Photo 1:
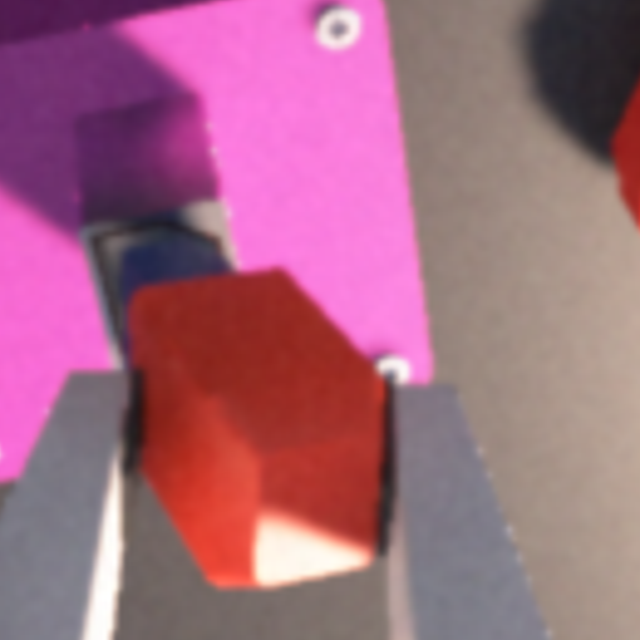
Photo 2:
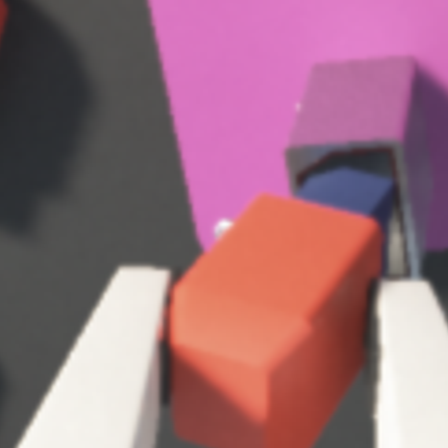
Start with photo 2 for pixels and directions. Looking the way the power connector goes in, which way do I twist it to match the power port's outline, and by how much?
Counterclockwise, 11°
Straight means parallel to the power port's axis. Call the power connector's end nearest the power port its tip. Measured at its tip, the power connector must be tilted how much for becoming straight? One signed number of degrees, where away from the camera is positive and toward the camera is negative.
+6°
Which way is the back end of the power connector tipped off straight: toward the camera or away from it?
The back end is tipped away from the camera.
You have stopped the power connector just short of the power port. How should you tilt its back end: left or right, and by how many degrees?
Right, 15°
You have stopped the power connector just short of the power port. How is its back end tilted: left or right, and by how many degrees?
Left, 15°
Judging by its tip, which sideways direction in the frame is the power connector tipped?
Right
